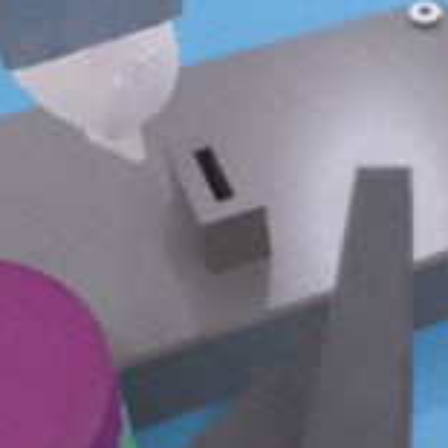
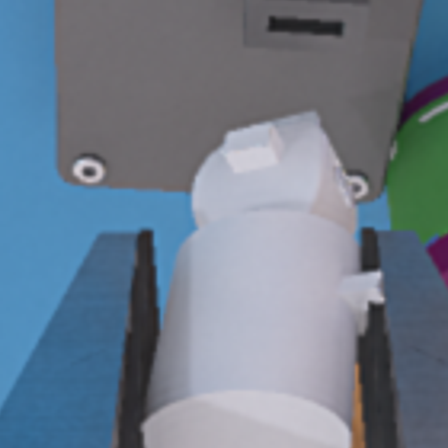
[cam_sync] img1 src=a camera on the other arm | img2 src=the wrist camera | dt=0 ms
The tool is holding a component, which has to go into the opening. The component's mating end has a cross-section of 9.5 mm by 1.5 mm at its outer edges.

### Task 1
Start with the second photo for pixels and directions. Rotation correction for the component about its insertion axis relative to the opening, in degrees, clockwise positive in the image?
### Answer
+28
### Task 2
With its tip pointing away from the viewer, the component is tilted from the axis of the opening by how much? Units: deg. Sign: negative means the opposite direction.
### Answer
-1
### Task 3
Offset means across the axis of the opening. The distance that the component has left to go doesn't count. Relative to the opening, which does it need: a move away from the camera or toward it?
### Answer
toward
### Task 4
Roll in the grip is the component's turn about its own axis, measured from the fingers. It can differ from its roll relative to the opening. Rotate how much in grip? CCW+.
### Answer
-23°
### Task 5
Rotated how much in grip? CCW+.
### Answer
+23°
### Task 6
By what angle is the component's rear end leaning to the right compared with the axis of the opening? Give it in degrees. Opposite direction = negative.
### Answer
-7
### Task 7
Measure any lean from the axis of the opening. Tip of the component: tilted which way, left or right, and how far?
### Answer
7° to the right
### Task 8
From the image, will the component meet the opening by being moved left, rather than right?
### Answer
No
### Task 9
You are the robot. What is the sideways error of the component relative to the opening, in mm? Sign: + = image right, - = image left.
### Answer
-3.4 mm
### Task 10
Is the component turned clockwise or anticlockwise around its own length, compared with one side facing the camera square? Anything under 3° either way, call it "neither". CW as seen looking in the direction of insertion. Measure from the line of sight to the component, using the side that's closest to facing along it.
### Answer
anticlockwise
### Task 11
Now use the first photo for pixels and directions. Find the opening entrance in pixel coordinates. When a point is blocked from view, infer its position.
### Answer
(213, 173)
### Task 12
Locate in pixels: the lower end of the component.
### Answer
(117, 148)
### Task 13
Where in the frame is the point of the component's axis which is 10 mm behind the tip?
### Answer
(98, 84)
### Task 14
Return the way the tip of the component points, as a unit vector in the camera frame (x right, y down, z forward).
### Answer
[0.08, 0.78, 0.61]
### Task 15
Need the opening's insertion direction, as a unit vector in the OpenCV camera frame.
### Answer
[0.00, 0.73, 0.68]
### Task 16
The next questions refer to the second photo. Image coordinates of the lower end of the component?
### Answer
(286, 121)
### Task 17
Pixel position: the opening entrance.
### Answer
(306, 26)
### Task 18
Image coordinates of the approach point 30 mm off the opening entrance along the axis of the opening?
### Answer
(315, 173)
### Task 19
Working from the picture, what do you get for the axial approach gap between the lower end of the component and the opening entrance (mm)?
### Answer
7.4 mm
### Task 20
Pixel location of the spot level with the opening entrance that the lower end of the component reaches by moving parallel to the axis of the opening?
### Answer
(285, 88)
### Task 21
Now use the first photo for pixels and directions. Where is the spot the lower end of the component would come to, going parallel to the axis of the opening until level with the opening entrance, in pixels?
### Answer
(126, 190)
